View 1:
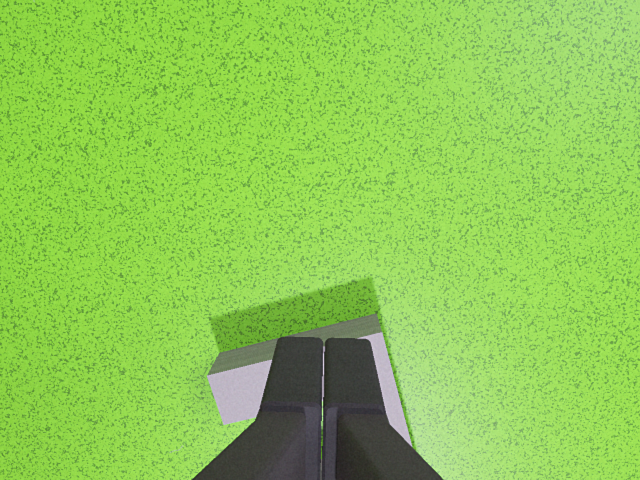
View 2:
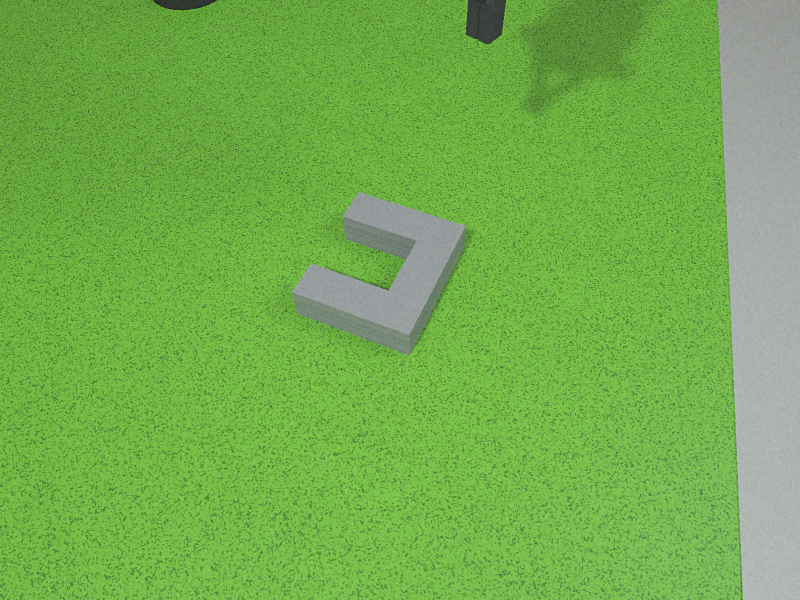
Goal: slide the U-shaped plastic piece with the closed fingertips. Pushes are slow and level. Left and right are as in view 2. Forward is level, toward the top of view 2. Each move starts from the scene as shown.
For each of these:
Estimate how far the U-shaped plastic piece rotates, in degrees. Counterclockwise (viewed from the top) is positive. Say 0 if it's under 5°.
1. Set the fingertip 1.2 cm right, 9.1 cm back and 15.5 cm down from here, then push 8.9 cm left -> 0
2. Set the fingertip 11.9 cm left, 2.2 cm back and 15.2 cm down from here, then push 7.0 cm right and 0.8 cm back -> -33
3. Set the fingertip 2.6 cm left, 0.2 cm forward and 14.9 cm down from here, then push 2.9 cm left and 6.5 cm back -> 0
